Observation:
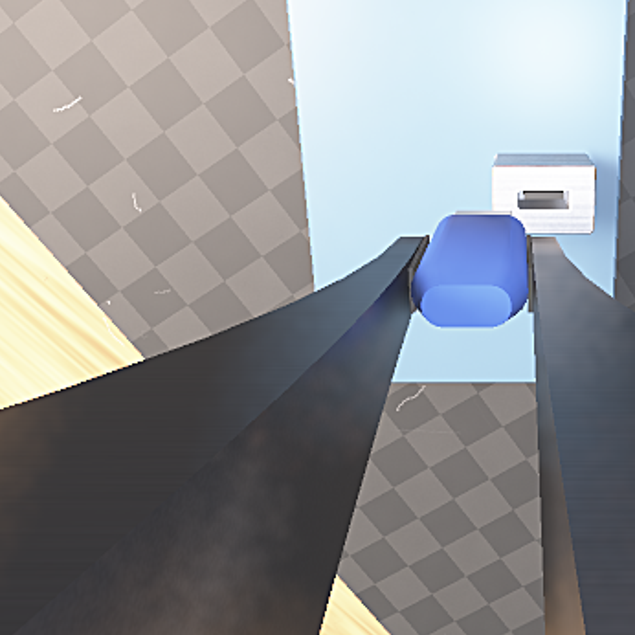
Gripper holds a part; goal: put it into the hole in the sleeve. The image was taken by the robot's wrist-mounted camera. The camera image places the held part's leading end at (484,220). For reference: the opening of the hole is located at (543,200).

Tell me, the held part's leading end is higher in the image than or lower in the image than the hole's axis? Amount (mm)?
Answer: 0.6 mm lower
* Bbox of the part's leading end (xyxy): [455, 210, 512, 230]
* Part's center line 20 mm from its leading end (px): (478,247)
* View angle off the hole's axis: 13°
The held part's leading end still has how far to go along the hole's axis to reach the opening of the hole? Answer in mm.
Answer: Can't tell exactly when looking along the axis: about 13 to 29 mm. A side view would settle it.
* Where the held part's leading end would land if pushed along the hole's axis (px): (487,203)
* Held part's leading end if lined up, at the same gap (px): (546,217)
